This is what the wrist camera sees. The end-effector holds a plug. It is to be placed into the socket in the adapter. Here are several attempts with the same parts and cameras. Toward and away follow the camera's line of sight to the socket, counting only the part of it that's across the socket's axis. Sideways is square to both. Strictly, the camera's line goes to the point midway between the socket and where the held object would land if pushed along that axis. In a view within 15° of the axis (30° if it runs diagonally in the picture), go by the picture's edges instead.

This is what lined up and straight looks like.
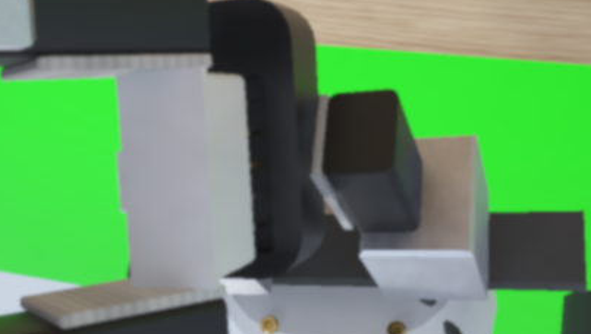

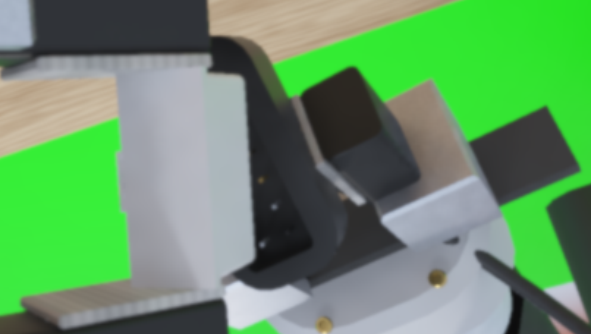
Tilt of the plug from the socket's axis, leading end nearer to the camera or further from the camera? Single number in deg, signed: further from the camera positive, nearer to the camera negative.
-4

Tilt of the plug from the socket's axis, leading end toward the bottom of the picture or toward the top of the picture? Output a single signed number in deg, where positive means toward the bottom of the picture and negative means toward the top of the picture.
7

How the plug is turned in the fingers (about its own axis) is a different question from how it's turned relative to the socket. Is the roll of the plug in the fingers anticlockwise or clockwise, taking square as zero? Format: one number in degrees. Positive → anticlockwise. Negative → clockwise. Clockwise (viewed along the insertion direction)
0

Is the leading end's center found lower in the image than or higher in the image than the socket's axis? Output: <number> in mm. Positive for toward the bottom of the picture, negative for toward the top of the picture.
-6

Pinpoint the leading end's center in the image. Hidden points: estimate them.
x=211, y=170

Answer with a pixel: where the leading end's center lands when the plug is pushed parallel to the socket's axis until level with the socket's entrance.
x=240, y=156
